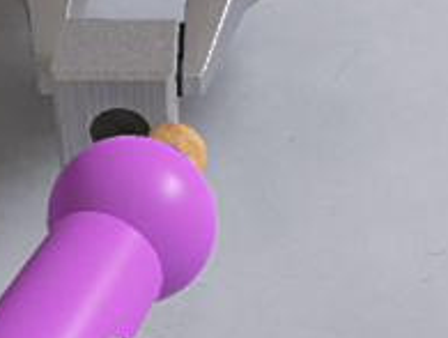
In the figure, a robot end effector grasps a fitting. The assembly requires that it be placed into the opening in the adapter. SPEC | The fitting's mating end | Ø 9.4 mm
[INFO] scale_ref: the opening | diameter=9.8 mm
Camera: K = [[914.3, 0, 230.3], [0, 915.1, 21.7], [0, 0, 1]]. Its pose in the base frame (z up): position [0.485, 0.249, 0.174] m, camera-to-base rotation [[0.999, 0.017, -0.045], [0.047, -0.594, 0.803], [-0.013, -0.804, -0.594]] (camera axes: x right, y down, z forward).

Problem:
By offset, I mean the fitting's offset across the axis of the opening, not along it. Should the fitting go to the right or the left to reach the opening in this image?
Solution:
The left
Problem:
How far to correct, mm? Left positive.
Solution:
9 mm
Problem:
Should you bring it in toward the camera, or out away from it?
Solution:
Out away from it
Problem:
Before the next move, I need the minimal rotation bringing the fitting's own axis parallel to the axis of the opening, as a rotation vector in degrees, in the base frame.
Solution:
[5, 2, 19]
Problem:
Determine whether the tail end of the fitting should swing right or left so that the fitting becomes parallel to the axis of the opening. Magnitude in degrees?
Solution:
19.5° right
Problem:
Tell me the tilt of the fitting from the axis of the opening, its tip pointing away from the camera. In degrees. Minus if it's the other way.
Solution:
2.1
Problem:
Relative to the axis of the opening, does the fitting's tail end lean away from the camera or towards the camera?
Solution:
Towards
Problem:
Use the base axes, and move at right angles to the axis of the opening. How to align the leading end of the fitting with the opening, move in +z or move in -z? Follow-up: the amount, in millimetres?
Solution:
5 mm -z
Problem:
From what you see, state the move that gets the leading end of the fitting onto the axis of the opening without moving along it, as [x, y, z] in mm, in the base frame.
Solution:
[-9.7, -1.0, -5.4]
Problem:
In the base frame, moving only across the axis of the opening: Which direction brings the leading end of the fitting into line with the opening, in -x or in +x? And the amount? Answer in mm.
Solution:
10 mm -x
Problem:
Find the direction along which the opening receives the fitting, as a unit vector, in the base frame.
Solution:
[-0.06, 1.00, -0.07]
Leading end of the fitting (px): [177, 148]
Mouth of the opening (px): [120, 132]
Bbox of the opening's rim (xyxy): [89, 108, 150, 156]
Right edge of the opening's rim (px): [150, 135]
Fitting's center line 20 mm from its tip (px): [121, 235]
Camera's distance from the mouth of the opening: 14.7 cm
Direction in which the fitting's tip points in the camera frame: [0.31, -0.44, 0.84]
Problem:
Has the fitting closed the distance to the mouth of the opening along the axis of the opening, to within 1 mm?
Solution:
No
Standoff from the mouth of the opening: 11 mm
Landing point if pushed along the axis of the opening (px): [180, 104]
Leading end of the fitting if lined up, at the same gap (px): [114, 177]
